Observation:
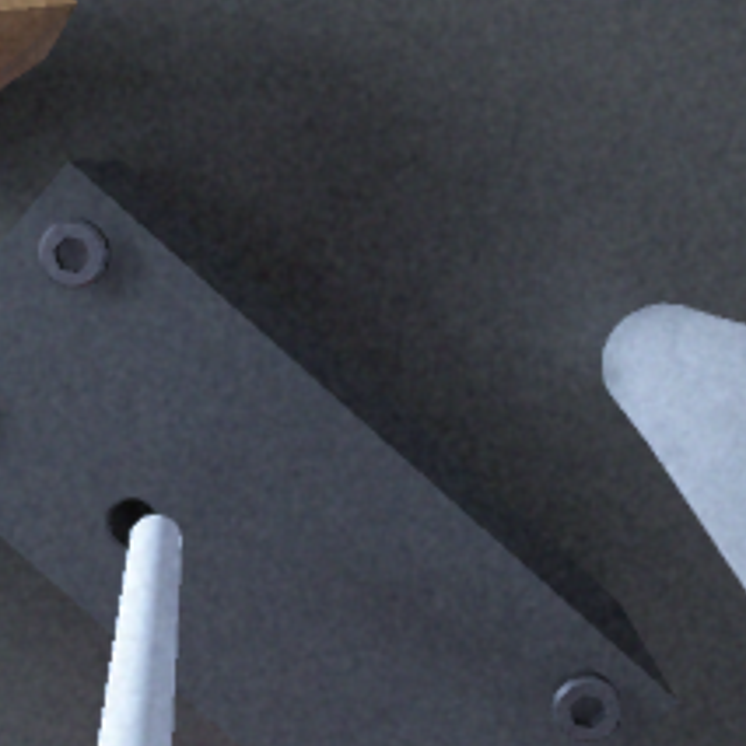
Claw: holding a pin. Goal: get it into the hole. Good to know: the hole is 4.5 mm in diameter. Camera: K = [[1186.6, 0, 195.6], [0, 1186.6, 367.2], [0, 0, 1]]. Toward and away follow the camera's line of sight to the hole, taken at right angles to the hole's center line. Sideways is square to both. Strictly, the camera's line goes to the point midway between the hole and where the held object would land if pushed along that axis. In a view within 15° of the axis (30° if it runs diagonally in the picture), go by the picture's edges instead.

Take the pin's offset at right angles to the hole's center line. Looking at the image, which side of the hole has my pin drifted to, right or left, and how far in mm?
Right, 2 mm

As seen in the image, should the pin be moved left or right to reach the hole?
Left

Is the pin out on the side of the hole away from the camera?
No

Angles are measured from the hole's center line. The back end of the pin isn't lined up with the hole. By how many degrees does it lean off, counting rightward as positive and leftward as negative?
+8°

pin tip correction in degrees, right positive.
8

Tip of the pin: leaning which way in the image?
Left
